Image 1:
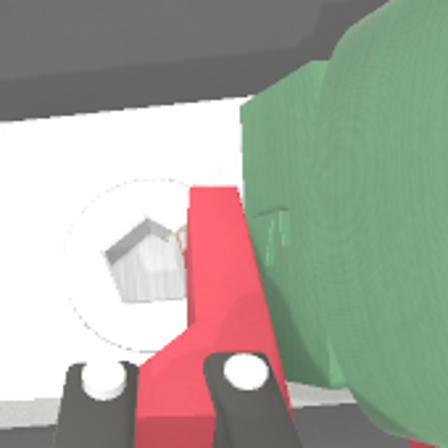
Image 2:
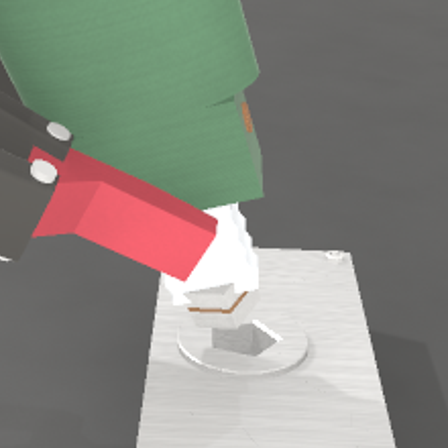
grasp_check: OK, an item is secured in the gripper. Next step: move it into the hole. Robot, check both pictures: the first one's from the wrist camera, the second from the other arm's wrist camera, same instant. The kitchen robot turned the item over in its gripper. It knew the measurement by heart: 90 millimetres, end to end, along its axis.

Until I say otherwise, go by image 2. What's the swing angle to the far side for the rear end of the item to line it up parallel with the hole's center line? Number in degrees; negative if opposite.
17.8
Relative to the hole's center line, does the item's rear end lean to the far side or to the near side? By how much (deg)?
17.8° to the near side
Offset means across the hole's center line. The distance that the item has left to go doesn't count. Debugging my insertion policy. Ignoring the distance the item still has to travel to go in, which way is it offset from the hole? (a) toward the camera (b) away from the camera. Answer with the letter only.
a
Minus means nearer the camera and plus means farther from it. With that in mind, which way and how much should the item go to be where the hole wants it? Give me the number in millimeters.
+12 mm
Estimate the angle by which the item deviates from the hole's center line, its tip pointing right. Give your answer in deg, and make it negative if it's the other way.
17.1
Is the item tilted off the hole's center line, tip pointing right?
Yes
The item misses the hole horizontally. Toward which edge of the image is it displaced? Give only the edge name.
left
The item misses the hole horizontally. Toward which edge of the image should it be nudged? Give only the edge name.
right
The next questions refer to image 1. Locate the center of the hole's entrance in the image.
[151, 260]
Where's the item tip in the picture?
[214, 253]
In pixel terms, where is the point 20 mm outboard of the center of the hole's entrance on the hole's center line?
[143, 220]
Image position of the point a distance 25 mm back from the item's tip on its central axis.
[268, 243]
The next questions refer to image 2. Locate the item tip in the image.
[225, 306]
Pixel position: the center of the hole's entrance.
[243, 336]
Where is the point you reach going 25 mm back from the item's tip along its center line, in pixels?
[196, 230]
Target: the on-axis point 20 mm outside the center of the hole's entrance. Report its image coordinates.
[247, 267]
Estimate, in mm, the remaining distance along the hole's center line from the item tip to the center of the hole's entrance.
15 mm
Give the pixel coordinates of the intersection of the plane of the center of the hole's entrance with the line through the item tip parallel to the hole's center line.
[223, 359]
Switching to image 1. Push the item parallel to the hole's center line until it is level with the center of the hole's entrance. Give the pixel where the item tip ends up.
[214, 281]
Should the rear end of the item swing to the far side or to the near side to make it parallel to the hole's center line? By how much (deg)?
18.5° to the far side
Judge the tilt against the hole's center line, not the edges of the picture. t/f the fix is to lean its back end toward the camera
false
